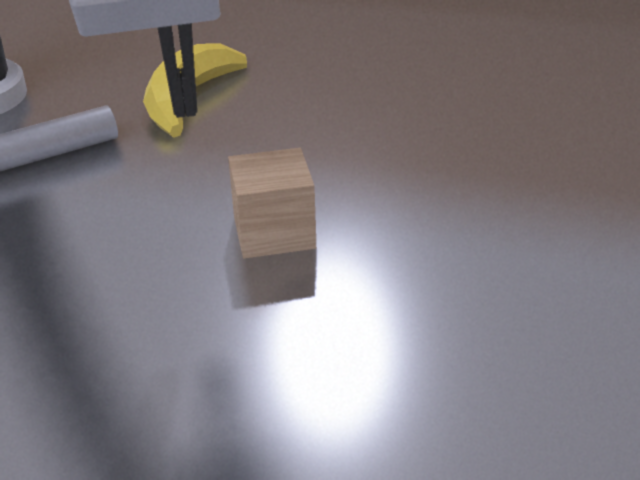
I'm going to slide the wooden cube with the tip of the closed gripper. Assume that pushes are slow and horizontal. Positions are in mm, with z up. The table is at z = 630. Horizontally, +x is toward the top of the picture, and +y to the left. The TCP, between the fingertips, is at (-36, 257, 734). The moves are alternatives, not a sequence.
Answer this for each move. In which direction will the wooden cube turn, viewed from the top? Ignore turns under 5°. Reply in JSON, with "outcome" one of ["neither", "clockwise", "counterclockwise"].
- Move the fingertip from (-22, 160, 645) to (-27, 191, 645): {"outcome": "clockwise"}
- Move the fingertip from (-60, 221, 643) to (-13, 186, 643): {"outcome": "counterclockwise"}
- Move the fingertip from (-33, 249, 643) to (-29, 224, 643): {"outcome": "counterclockwise"}
